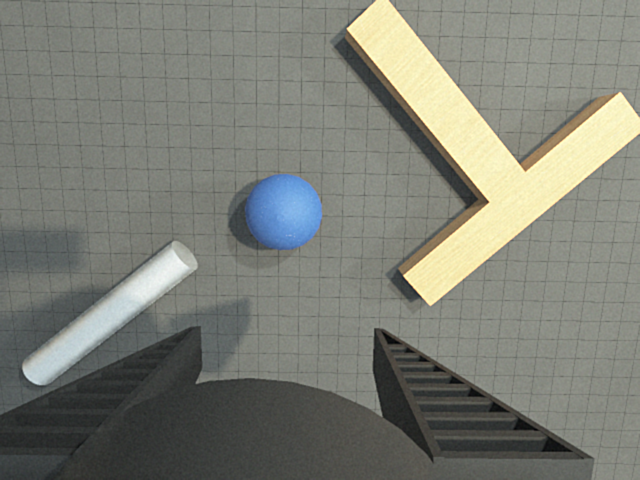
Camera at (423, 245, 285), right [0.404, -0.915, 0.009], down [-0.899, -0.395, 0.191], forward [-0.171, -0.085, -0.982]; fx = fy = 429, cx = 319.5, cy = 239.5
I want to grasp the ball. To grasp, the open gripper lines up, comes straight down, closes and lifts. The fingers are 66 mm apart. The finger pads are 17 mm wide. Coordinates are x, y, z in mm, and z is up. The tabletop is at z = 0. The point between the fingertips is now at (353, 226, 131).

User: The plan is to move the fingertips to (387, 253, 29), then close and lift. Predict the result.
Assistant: It's held firmly, and lifts cleanly.

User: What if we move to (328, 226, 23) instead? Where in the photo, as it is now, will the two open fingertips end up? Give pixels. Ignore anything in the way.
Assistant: (231, 307) and (334, 308)

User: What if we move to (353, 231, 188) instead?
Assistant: (119, 439) and (382, 441)

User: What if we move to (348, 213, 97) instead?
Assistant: (242, 334) and (384, 336)

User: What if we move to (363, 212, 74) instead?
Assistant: (263, 291) and (392, 292)
